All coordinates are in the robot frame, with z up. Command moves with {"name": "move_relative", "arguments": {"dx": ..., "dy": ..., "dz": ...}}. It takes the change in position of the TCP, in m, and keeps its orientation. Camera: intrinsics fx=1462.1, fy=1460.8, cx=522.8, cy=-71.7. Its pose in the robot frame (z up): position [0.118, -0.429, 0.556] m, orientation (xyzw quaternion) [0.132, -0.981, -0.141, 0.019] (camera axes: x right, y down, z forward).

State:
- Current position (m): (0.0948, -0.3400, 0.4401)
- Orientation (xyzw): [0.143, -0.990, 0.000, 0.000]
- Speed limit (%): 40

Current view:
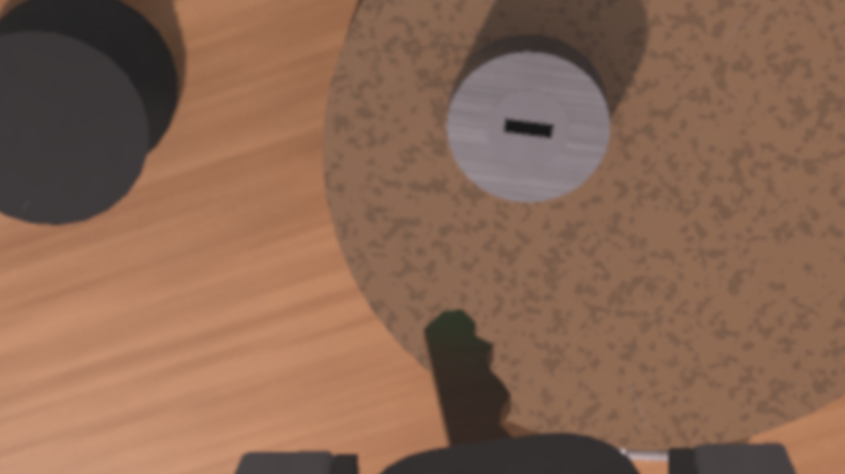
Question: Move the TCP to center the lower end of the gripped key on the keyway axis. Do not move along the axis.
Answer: {"name": "move_relative", "arguments": {"dx": -0.0107, "dy": 0.0052, "dz": 0.0000}}
